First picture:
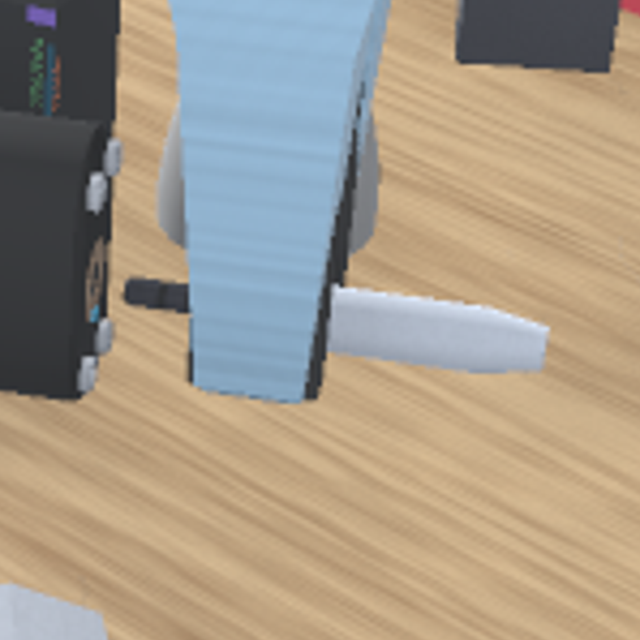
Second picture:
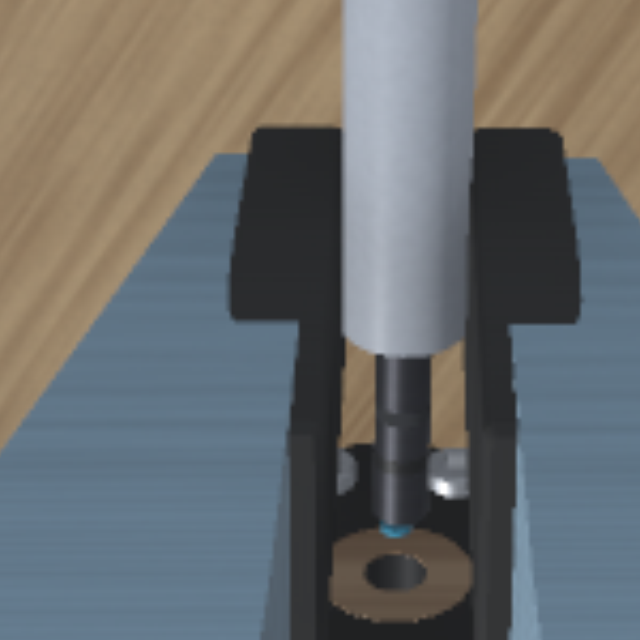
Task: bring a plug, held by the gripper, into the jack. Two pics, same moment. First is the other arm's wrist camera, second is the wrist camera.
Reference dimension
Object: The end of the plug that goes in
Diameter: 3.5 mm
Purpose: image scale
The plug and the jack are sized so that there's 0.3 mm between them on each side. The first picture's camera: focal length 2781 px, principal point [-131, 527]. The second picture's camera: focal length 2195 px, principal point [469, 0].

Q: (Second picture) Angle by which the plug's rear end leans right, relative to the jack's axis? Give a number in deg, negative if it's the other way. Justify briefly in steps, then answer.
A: Tip at [400, 516]
30 mm back along its center line: [409, 87]
If it were straight, that would be at [406, 85]
The difference has a component of 3.0 px right
At about 16.96 px/mm, that's 3.0 / 16.96 = 0.2 mm
Its rear end leans asin(0.2 / 30) = 0° that way
=> 0
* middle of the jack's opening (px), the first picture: [94, 279]
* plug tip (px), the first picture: [125, 290]
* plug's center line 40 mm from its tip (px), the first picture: [464, 337]
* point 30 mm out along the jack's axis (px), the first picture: [345, 315]
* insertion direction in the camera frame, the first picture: [-0.96, -0.16, 0.24]
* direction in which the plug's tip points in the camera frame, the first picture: [-0.96, -0.16, 0.25]
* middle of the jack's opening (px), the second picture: [395, 573]
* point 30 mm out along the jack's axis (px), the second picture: [400, 150]
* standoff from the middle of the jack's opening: 3.9 mm
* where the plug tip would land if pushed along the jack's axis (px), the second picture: [400, 566]
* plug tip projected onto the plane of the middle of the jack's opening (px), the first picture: [93, 285]
